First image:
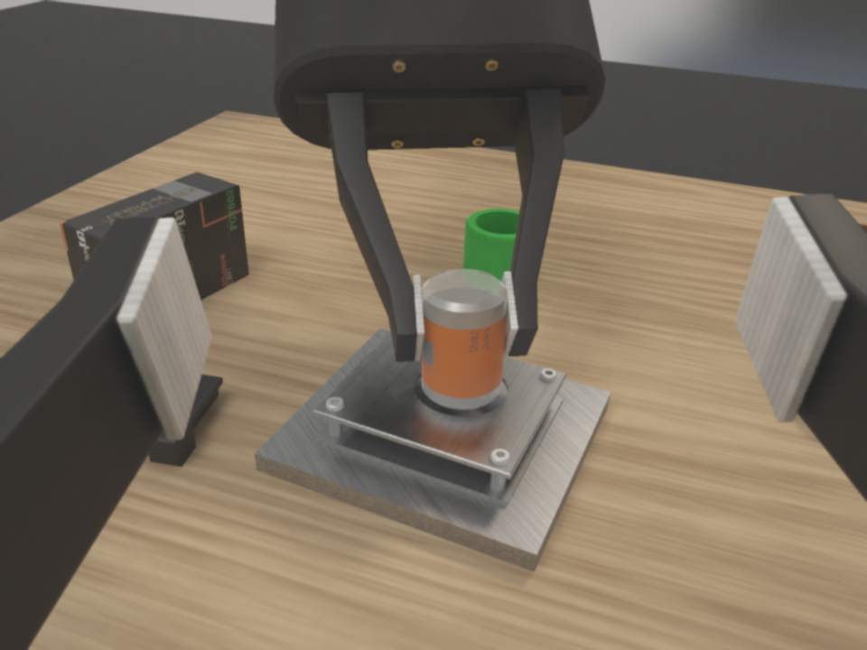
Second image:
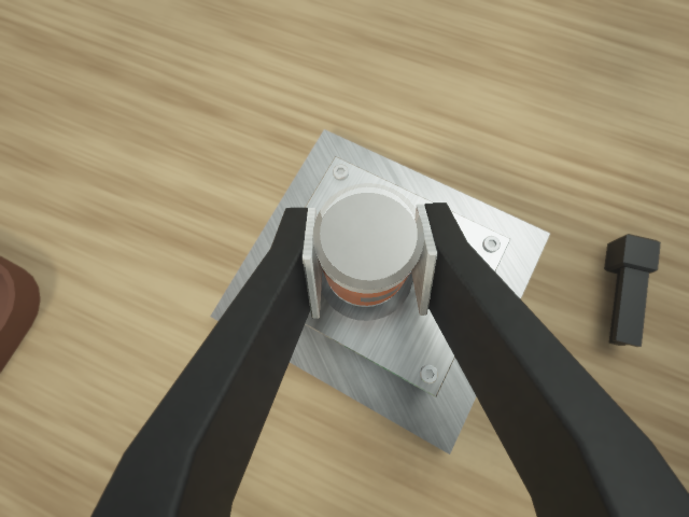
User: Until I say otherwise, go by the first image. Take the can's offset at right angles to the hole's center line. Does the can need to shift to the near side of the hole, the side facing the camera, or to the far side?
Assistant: far

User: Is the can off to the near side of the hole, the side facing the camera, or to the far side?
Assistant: near
